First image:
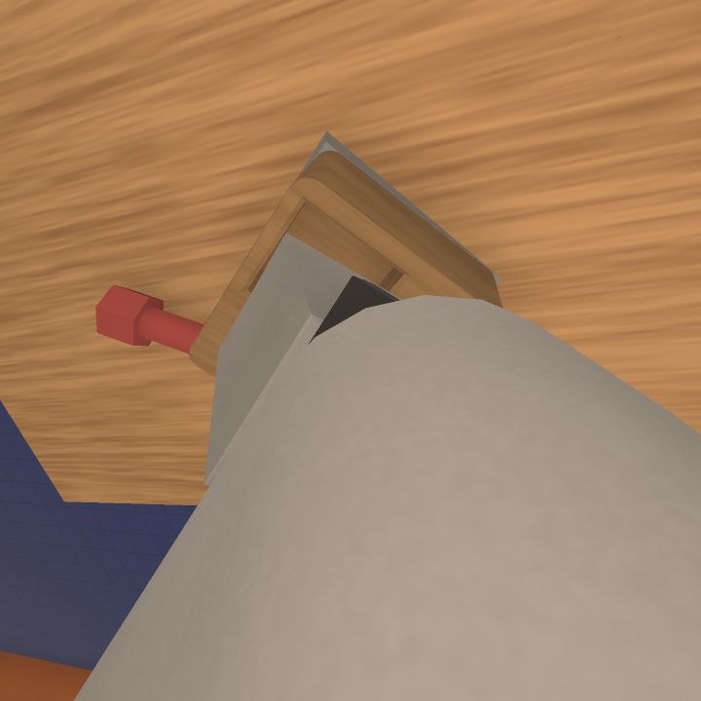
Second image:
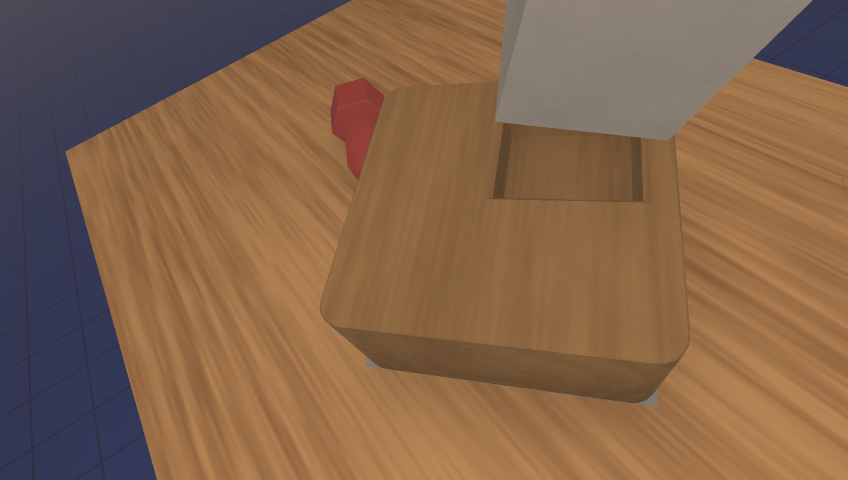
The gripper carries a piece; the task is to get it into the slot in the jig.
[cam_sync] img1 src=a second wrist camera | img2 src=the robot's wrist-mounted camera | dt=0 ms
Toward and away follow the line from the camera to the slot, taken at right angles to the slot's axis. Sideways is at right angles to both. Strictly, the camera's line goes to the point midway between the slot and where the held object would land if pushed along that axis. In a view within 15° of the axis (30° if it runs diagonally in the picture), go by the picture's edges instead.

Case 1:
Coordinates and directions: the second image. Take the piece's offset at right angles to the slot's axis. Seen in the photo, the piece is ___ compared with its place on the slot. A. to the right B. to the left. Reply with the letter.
A
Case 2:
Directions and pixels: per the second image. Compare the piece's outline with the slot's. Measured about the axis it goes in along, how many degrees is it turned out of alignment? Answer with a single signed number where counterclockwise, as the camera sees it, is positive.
+2 degrees
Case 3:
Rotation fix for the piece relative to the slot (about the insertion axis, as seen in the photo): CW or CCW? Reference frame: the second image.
CW
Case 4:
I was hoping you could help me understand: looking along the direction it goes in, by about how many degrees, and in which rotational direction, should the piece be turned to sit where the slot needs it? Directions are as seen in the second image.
2° clockwise
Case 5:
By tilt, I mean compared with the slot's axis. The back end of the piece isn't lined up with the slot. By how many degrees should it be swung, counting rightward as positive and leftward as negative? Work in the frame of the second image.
-15°
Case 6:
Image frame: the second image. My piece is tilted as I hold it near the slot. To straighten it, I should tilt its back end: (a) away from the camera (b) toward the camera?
a
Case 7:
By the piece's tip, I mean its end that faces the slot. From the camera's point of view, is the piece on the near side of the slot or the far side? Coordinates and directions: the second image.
The near side.
